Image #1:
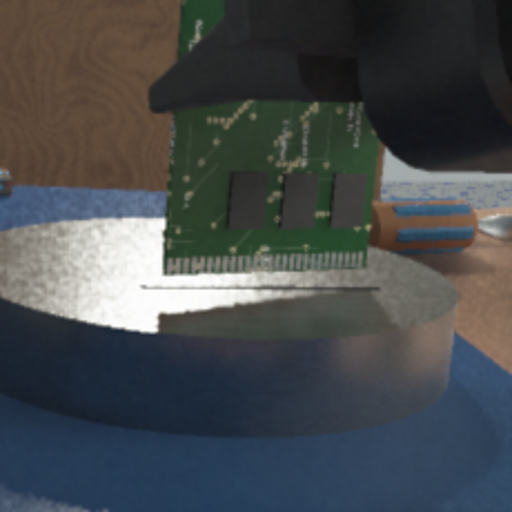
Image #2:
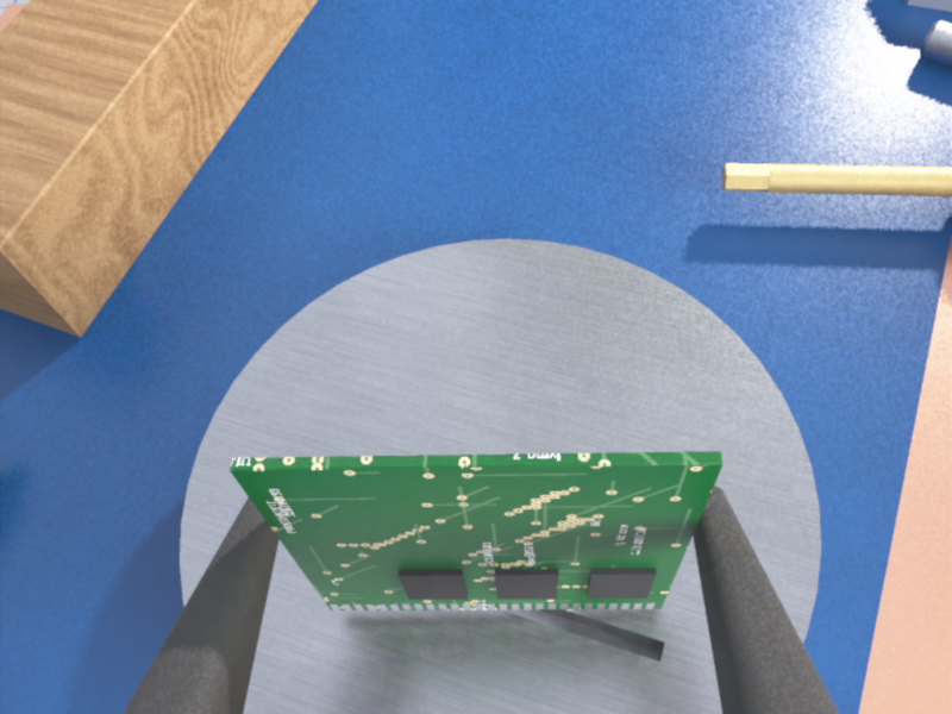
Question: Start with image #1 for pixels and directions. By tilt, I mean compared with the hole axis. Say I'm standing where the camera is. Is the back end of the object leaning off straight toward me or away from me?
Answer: Away
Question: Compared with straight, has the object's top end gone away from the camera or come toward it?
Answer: Away
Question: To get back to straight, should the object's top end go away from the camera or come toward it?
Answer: Toward
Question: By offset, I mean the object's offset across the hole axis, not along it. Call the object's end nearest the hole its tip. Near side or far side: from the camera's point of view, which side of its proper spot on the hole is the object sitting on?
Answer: Near side
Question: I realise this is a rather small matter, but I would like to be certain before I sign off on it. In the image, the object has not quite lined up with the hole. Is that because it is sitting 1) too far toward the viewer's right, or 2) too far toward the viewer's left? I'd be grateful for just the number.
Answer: 1
